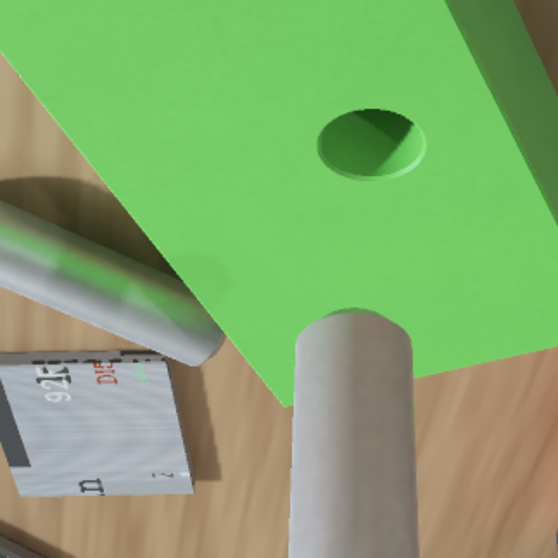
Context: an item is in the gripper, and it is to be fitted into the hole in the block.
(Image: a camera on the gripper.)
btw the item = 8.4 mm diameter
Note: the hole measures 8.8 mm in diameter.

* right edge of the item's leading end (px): [391, 329]
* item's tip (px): [353, 330]

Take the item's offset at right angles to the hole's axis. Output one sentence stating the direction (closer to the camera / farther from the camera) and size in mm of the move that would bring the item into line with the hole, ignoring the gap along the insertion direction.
Move it 4.8 mm farther from the camera.

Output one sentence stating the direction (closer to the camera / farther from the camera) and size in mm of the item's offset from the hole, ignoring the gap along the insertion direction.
The item is 4.8 mm closer to the camera.
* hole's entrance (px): [371, 146]
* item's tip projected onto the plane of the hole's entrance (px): [353, 108]
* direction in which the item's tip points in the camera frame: [0.00, -0.66, 0.76]
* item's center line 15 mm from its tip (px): [353, 528]
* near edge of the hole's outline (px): [371, 111]
